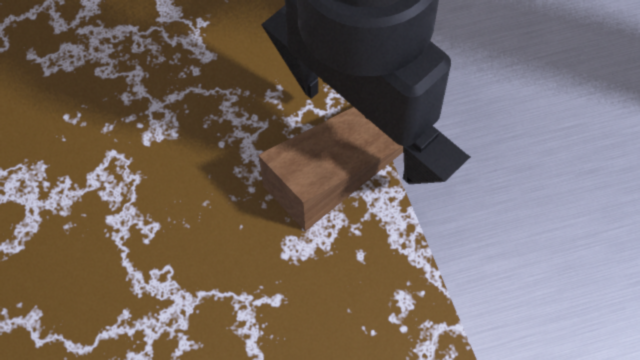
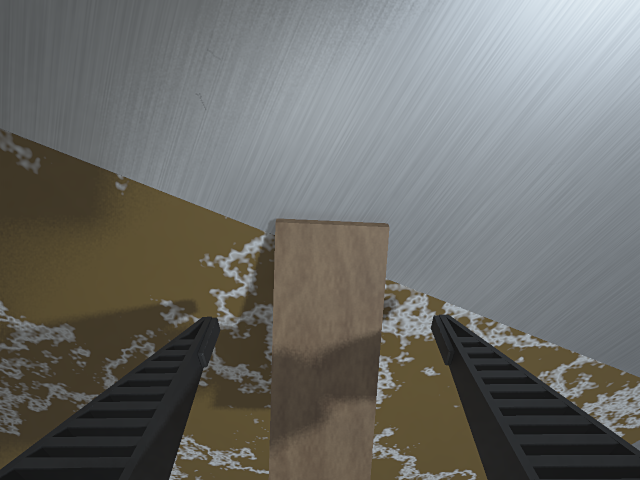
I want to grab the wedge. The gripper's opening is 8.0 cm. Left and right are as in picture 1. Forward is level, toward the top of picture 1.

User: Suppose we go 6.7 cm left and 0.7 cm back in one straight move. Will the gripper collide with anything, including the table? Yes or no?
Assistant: Yes
